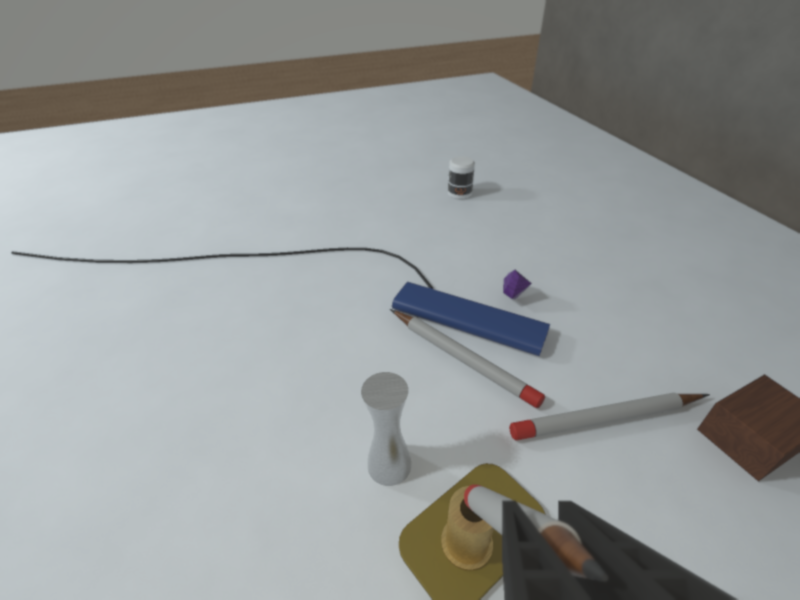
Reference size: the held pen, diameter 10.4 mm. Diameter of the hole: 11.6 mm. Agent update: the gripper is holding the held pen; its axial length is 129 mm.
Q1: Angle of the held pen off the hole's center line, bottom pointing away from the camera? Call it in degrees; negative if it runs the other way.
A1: 30

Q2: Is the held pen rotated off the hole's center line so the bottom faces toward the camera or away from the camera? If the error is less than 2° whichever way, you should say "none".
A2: Away

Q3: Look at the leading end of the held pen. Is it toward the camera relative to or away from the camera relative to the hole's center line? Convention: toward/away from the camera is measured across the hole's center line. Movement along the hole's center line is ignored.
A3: Away

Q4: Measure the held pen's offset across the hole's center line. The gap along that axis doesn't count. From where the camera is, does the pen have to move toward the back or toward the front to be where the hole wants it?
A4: front

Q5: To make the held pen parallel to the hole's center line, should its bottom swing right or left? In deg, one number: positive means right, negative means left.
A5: 10

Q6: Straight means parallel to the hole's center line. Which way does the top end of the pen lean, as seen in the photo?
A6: Right
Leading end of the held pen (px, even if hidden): [475, 496]
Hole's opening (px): [473, 508]
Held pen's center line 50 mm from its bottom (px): [500, 512]
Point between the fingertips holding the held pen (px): [536, 531]
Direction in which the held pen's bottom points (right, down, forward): [0.00, 0.31, 0.95]
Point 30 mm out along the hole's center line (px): [480, 473]
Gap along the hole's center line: 4 mm
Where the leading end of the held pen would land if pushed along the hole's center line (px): [474, 500]
